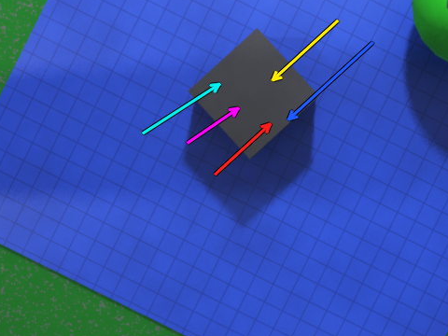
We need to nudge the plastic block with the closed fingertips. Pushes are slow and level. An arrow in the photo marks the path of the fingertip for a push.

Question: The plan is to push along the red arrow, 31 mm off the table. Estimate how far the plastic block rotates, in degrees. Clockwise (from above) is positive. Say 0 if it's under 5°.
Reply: -32
